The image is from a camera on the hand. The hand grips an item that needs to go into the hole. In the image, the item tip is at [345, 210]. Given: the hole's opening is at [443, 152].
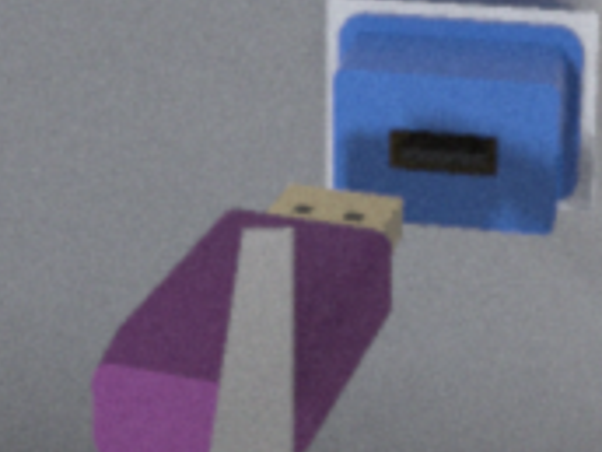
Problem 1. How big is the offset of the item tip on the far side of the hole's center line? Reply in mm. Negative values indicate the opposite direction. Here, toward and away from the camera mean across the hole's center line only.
-2.1

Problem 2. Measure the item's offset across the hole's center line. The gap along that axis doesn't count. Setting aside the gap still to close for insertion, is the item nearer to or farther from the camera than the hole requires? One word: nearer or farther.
nearer

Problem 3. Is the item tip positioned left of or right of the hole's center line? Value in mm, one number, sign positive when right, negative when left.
-7.6

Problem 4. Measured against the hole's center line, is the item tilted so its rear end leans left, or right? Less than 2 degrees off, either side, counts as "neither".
left

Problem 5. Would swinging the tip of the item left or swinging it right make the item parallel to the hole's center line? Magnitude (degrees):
left, 7.0 degrees

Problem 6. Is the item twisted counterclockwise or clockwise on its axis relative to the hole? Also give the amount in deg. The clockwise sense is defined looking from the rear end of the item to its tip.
0.0 degrees

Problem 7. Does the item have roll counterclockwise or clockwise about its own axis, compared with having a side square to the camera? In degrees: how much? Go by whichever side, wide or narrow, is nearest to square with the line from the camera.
counterclockwise, 33.4 degrees

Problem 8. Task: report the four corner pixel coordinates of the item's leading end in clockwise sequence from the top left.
[289, 182], [403, 198], [402, 239], [289, 223]

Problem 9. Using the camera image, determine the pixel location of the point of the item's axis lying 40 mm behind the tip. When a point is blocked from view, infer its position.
[189, 417]

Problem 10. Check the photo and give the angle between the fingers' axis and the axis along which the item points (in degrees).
19.0 degrees

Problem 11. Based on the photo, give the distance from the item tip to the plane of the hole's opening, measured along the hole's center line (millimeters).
25.6 mm

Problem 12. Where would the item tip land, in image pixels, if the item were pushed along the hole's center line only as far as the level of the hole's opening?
[388, 113]

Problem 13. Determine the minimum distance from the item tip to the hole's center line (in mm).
7.8 mm

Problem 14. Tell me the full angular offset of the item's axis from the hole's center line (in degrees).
7.0 degrees
